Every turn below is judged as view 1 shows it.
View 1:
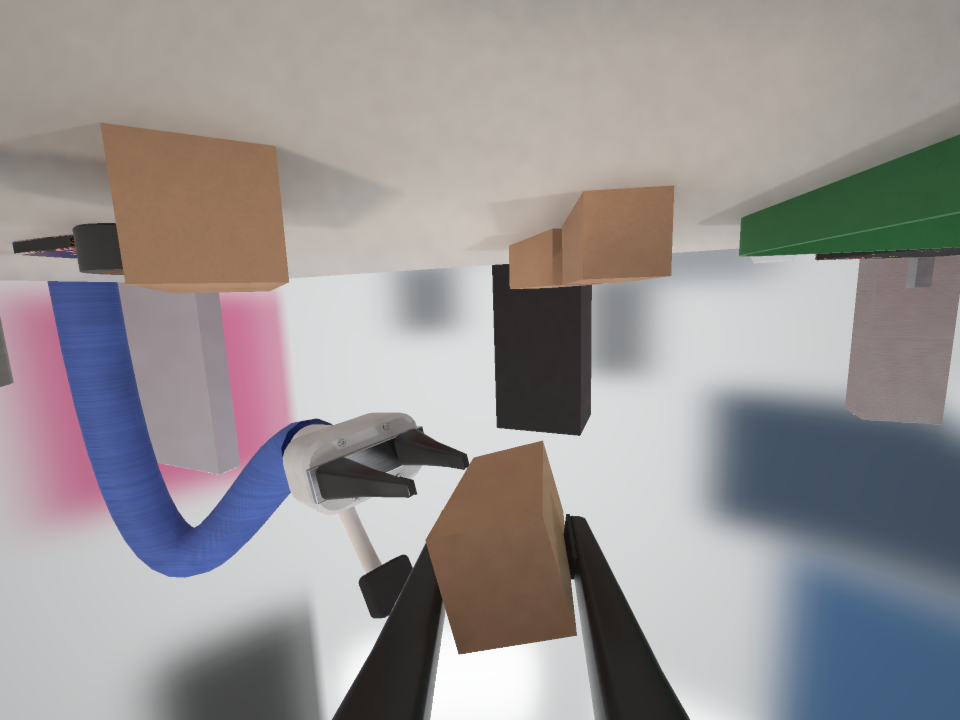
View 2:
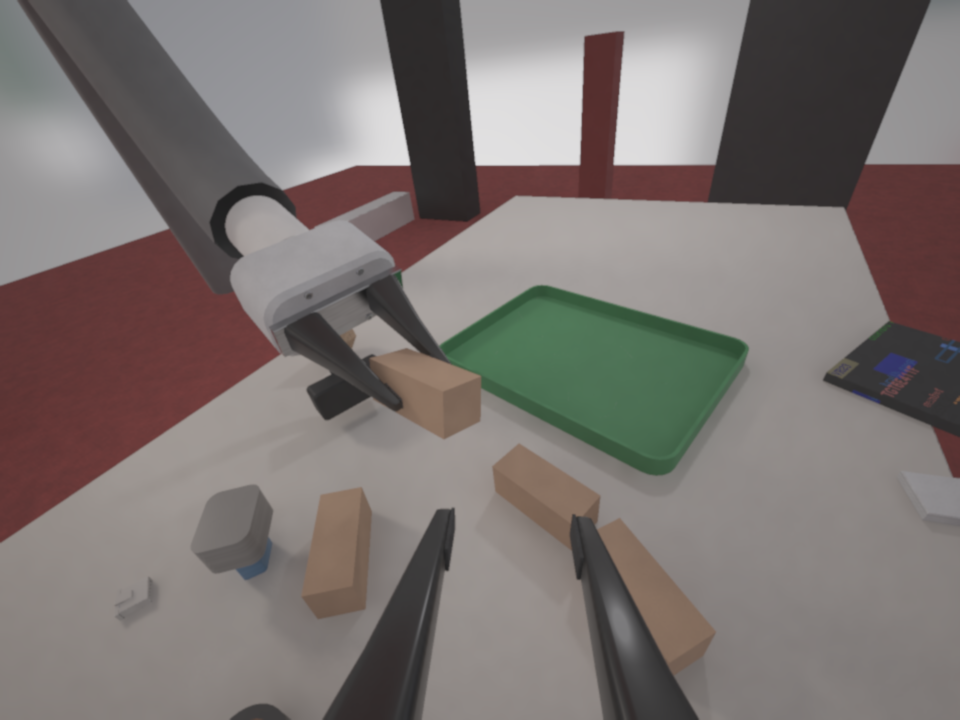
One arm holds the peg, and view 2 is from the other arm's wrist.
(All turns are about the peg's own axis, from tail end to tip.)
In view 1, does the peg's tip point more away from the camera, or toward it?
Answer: Away
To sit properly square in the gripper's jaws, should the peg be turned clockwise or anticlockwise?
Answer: Clockwise
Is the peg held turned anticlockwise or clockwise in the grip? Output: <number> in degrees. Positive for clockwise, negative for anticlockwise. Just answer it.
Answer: -18
